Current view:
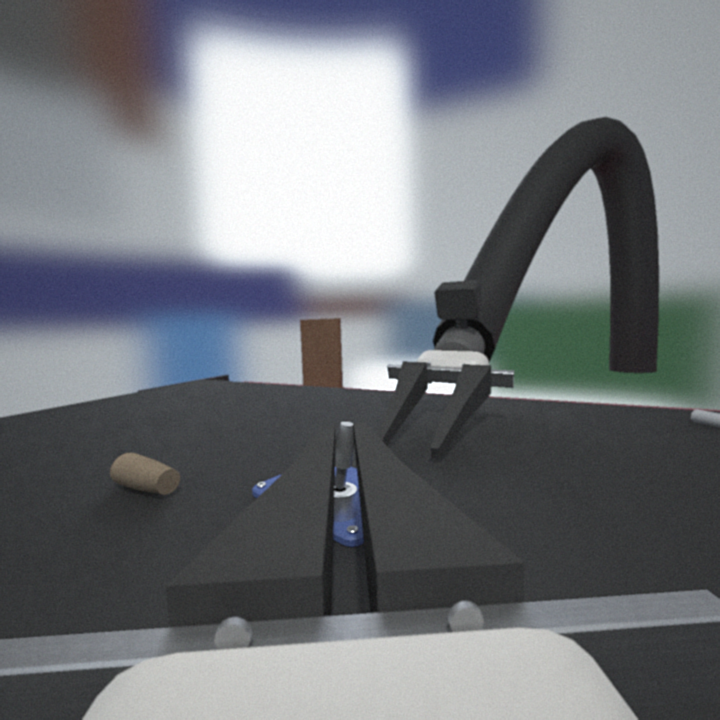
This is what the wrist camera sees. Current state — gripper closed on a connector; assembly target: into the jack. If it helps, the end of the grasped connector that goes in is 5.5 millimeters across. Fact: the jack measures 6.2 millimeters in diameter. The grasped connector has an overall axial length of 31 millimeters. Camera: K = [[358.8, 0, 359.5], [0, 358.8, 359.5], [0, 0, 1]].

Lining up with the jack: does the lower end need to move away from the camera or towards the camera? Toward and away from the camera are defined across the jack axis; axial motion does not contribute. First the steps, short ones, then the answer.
Lower end at (339, 486), jack at (340, 489)
Gap along the axis ≈ 2.4 mm
Pushed straight in, it lands at (339, 491)
Its miss has a component of 1.9 px towards the camera
Scale that way ≈ 0.96 px/mm
Offset = 1.9 / 0.96 = 2.0 mm
Answer: Away

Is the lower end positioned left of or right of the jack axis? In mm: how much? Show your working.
Lower end at (339, 486), jack at (340, 489)
Gap along the axis ≈ 2.4 mm
Pushed straight in, it lands at (339, 491)
Its miss has a component of 0.3 px left
Scale that way ≈ 2.09 px/mm
Offset = 0.3 / 2.09 = 0.1 mm
Answer: 0.1 mm left

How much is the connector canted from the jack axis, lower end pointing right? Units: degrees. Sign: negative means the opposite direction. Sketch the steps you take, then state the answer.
Lower end at (339, 486)
30 mm back along its center line: (346, 426)
If it were straight, that would be at (337, 425)
The difference has a component of 9.2 px right
At about 2.15 px/mm, that's 9.2 / 2.15 = 4.3 mm
Its back end leans asin(4.3 / 30) = 8° that way, so its lower end points left
Answer: -8
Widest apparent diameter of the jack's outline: 13 px
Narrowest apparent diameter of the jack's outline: 6 px
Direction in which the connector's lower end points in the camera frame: [-0.12, 0.98, 0.14]
